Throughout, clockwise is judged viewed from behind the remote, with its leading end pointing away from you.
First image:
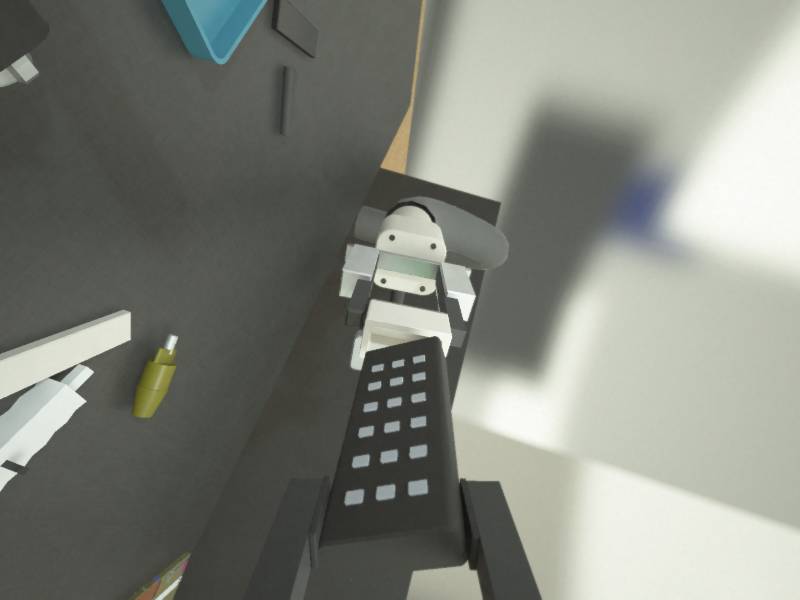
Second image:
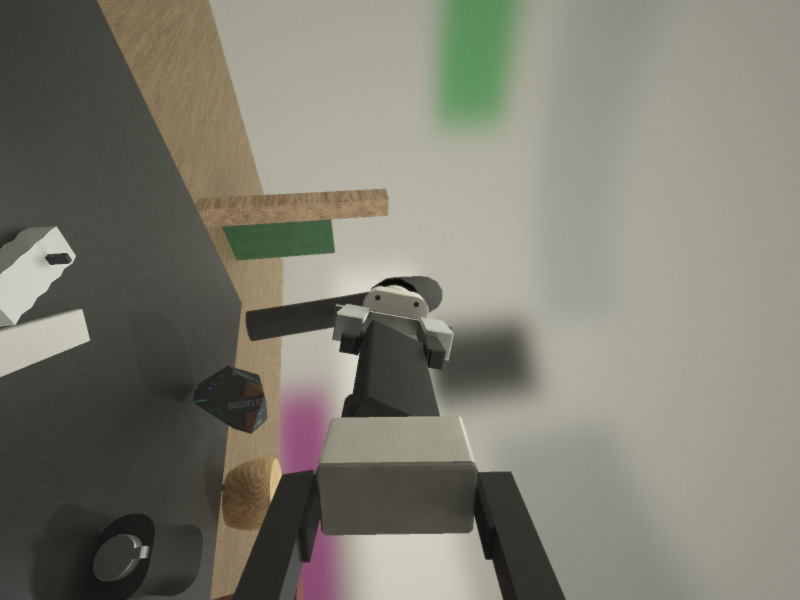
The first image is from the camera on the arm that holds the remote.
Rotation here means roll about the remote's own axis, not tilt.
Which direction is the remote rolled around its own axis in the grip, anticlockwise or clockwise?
anticlockwise

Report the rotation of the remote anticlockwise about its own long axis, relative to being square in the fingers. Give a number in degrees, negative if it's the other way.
18
